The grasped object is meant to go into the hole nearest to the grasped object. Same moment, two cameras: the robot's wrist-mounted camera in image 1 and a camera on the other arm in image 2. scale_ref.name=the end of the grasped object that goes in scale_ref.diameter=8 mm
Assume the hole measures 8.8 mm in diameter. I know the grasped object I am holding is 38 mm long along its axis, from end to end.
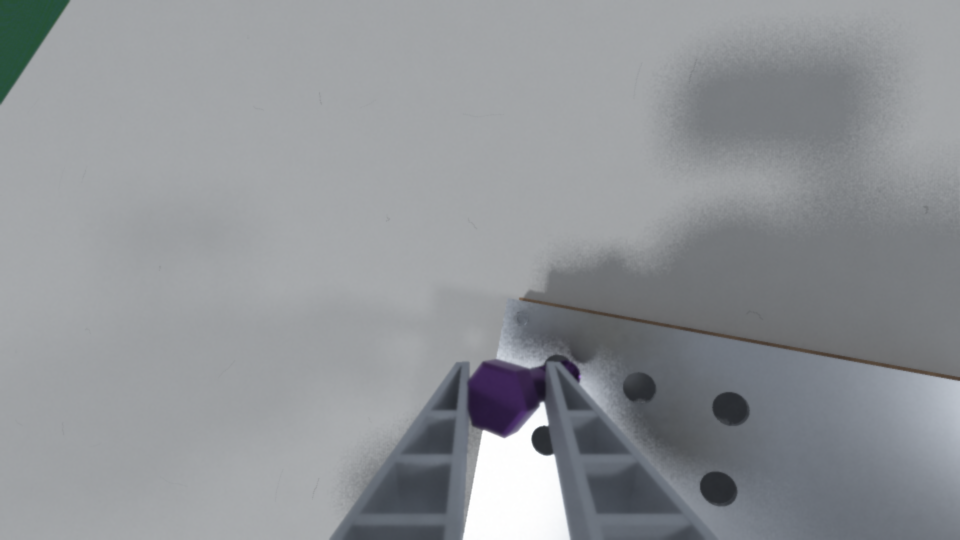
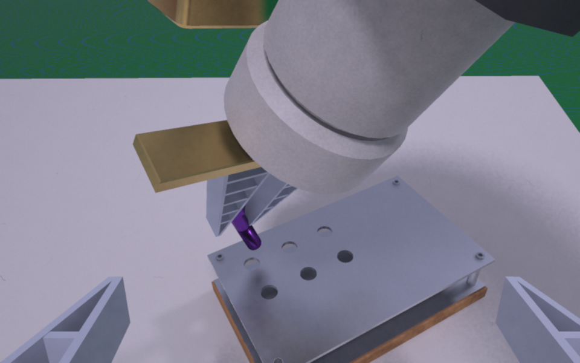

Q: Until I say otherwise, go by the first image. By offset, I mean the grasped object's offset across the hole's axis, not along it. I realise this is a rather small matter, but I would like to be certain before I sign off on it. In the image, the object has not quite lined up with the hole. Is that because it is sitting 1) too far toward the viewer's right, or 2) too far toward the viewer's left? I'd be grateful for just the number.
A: 1
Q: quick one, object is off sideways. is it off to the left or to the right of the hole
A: to the right
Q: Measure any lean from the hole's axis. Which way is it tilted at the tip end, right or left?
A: right
